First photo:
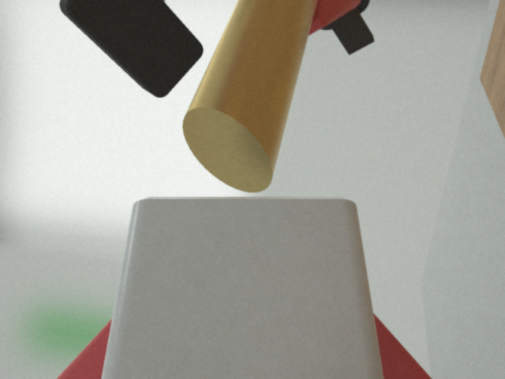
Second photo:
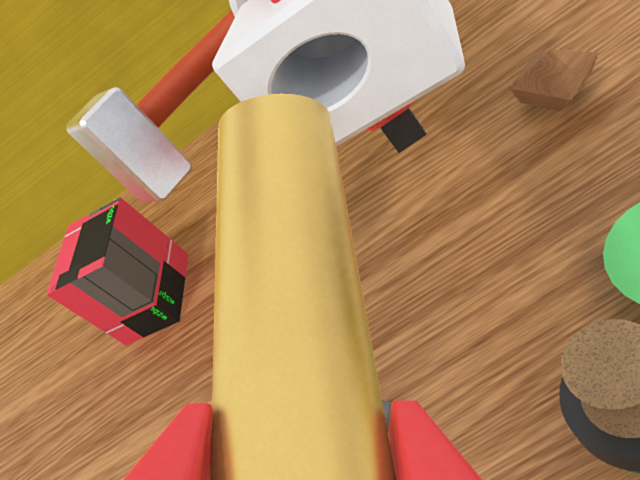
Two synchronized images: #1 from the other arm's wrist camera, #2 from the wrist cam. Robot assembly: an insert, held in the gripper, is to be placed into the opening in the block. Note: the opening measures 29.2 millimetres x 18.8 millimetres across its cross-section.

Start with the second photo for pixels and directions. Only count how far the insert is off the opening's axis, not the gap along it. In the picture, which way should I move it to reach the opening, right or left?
right
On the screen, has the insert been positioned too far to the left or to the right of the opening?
It has been positioned too far to the left.
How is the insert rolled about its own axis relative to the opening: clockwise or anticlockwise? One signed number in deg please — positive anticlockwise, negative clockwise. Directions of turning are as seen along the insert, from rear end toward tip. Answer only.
-33
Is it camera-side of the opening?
No.
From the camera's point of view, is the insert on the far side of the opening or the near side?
The far side
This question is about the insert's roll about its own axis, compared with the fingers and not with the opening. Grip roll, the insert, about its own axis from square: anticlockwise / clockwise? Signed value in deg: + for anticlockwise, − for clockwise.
3
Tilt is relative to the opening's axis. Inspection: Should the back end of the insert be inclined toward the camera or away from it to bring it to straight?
The back end should be inclined 5° toward the camera.
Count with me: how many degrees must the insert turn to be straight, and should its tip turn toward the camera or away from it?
5 degrees, away from the camera.
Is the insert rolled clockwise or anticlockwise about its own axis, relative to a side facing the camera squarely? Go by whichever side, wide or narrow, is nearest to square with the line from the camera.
anticlockwise
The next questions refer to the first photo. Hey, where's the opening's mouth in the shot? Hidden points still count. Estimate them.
(241, 255)
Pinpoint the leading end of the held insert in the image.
(228, 153)
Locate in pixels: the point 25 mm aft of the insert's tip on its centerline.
(251, 87)
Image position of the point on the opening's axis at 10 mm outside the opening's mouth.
(242, 216)
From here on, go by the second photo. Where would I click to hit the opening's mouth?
(318, 76)
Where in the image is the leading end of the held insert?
(274, 124)
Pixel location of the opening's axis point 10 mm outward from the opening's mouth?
(315, 93)
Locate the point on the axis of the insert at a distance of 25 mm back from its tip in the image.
(280, 193)
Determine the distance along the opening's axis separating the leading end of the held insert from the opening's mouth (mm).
21.6 mm
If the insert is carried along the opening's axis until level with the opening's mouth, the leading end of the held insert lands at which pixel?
(285, 84)
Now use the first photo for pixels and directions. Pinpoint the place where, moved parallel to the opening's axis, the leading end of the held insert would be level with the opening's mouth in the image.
(225, 233)
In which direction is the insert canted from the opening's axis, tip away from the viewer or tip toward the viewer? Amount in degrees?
toward, 3°
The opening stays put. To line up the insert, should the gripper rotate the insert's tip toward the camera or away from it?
Rotate the tip 3° away from the camera.
